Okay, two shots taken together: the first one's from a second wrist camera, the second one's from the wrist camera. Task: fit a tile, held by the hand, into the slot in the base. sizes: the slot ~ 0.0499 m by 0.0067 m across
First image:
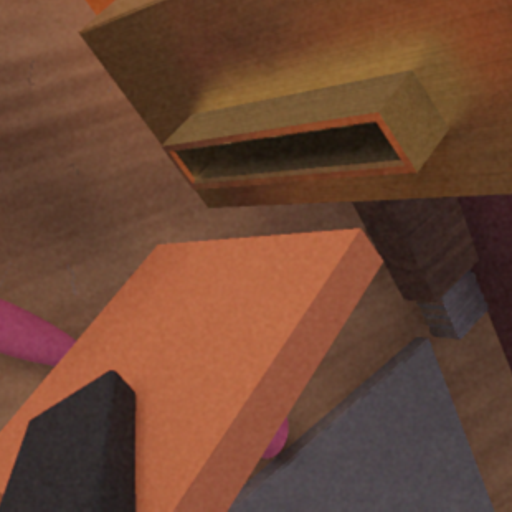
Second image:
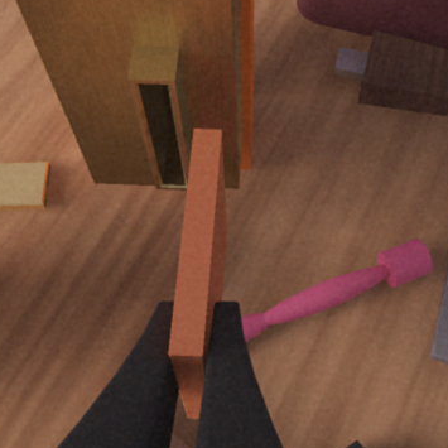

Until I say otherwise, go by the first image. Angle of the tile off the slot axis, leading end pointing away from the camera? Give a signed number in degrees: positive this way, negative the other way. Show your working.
Leading end at (256, 251)
30 mm back along its center line: (151, 392)
If it were straight, that would be at (142, 391)
The difference has a component of 3.9 px toward the camera
At about 1.89 px/mm, that's 3.9 / 1.89 = 2.1 mm
Its back end leans asin(2.1 / 30) = 4° that way, so its leading end points away from the camera
Answer: 4

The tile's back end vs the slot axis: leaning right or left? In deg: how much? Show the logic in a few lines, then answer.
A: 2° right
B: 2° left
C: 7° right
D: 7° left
Leading end at (256, 251)
30 mm back along its center line: (151, 392)
If it were straight, that would be at (142, 391)
The difference has a component of 7.1 px right
At about 6.9 px/mm, that's 7.1 / 6.9 = 1.0 mm
Its back end leans asin(1.0 / 30) = 2° that way, so its leading end points left
Answer: A

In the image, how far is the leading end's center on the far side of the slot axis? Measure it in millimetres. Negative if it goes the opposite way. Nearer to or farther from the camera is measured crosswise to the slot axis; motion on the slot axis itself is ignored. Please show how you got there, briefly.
The first image: leading end at (256, 251), slot at (270, 157)
The second image: leading end at (212, 185), slot at (164, 142)
Let g be the gap along the axis, d the offset away from the first image's camera, and s the offset to the right in the first image
s ≈ 8.0 mm
In the first image it looks 13.2 mm out along the axis: 0.85 g + 0.53 d - 0.02 s = 13.2
In the second image it looks 13.6 mm across the axis (right is positive): 0.61 d + 0.8 s = 13.6
Solving: g = 8.4 mm, d = 11.8 mm
Answer: 11.8

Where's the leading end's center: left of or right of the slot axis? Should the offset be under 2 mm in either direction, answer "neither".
Right

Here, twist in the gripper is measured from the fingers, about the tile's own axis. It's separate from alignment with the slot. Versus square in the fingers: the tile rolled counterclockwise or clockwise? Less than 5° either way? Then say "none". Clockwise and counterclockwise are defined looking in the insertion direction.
none
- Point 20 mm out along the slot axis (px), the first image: (195, 243)
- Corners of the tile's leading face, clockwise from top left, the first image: (158, 244), (361, 227), (383, 260), (177, 268)
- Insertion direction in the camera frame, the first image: [0.61, -0.61, 0.50]
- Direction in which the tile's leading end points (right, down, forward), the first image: [0.57, -0.60, 0.56]
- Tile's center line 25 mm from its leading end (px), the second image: (204, 275)
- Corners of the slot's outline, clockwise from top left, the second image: (137, 84), (167, 86), (185, 187), (162, 186)
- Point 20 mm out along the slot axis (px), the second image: (155, 213)
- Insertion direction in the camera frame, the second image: [0.04, -0.87, 0.49]
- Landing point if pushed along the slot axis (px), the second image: (214, 157)
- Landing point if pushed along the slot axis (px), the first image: (284, 217)

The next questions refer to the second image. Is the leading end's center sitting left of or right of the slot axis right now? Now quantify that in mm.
13.4 mm right

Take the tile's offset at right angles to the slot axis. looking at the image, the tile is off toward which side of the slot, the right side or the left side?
the right side
